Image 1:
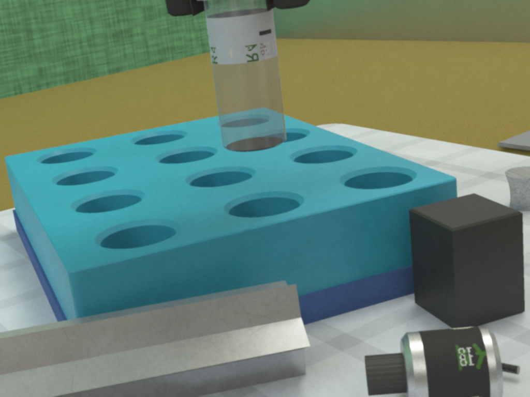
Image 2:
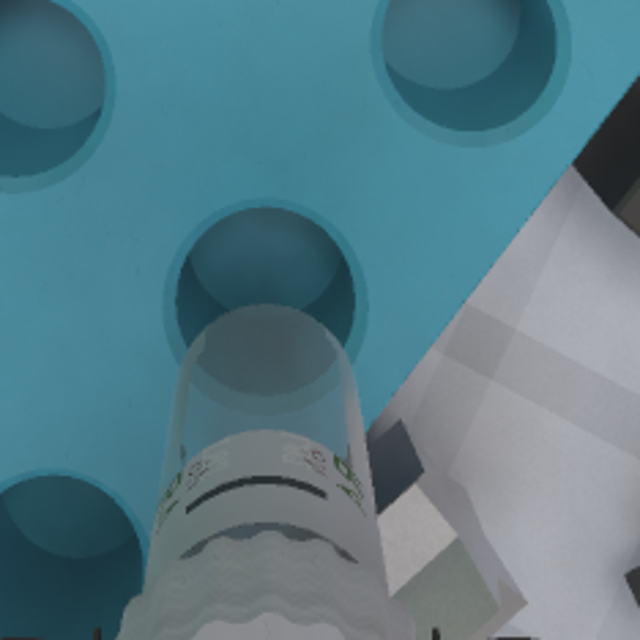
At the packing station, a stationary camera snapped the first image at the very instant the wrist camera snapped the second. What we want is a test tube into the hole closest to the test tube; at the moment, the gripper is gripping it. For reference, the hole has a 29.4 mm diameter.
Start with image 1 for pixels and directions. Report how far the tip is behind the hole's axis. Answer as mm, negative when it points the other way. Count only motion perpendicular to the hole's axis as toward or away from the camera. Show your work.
Image 1: tip at [254, 144], hole at [263, 203]
Image 2: tip at [265, 397], hole at [265, 305]
Let g be the gap along the axis, d the offset away from image 1's camera, and s the offset to the right in image 1
s ≈ -0.8 mm
In image 1 it looks 24.2 mm out along the axis: 0.95 g + 0.3 d = 24.2
In image 2 it looks 11.3 mm out along the axis: 0.37 g - 0.8 d - 0.47 s = 11.3
Solving: g = 26.0 mm, d = -1.6 mm
So: -1.6
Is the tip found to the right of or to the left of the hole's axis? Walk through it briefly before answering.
Tip at [254, 144], hole at [263, 203]
Gap along the axis ≈ 25.8 mm
Pushed straight in, it lands at [262, 205]
Its miss has a component of 2.0 px to the left
Scale that way ≈ 2.45 px/mm
Offset = 2.0 / 2.45 = 0.8 mm
So: left
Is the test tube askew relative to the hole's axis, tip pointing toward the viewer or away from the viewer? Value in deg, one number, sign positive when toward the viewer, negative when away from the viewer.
0
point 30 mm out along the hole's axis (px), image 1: [255, 132]
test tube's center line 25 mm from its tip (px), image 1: [247, 82]
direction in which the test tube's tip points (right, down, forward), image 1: [0.11, 0.95, 0.30]
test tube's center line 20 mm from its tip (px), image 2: [266, 478]
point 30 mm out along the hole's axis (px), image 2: [265, 398]
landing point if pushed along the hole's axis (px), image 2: [265, 317]
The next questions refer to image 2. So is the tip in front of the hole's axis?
no
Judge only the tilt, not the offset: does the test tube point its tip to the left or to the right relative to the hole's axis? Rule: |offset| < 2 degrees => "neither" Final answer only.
neither
